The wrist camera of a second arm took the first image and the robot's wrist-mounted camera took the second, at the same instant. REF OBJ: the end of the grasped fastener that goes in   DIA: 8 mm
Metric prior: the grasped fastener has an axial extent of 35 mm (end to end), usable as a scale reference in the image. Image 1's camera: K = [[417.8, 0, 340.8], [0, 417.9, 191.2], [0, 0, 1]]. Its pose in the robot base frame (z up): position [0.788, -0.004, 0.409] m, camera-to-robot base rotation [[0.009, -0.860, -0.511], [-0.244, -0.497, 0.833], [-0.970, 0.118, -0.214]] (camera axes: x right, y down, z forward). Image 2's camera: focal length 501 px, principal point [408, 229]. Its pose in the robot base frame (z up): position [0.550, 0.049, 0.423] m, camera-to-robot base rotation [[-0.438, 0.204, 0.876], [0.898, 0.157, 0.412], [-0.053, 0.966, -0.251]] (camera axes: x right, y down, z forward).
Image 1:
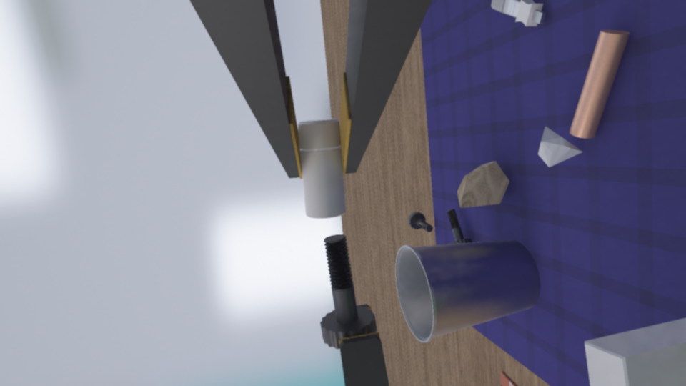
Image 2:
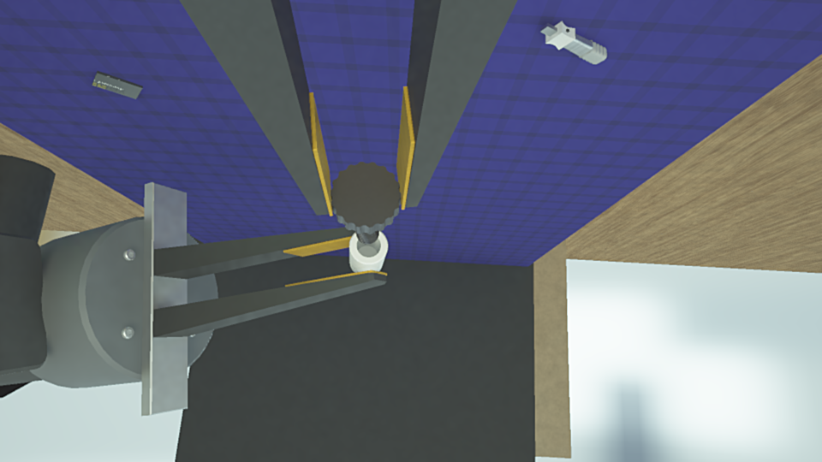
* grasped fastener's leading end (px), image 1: [334, 237]
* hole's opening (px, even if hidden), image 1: [325, 213]
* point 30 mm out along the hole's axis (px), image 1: [332, 297]
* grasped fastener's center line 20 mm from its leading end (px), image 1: [343, 293]
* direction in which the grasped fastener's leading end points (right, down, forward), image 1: [-0.15, -0.98, -0.17]
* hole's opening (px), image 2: [368, 245]
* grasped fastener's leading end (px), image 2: [367, 233]
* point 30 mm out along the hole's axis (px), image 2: [372, 223]
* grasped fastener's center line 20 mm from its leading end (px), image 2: [366, 213]
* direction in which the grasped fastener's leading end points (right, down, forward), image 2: [-0.06, 0.31, 0.95]
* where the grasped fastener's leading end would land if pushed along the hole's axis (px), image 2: [367, 239]
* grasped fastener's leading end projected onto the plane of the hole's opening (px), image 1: [332, 213]

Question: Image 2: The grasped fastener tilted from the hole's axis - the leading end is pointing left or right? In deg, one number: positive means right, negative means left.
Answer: 3

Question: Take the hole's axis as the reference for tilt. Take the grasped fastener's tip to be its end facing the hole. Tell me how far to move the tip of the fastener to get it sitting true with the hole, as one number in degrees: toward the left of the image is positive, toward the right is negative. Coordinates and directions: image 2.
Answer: 3°

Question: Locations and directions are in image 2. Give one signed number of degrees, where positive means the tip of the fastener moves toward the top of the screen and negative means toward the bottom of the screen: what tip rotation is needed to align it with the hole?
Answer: 4

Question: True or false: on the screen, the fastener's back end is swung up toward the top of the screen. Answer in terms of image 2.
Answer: True

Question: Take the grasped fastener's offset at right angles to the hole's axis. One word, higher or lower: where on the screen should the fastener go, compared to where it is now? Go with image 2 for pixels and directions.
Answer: lower

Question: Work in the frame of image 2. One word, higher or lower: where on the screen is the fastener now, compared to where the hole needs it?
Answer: higher

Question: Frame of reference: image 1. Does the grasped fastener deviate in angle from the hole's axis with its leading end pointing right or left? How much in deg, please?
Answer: 4 degrees left

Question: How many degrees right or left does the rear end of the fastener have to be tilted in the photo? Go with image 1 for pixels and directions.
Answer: 4° left.
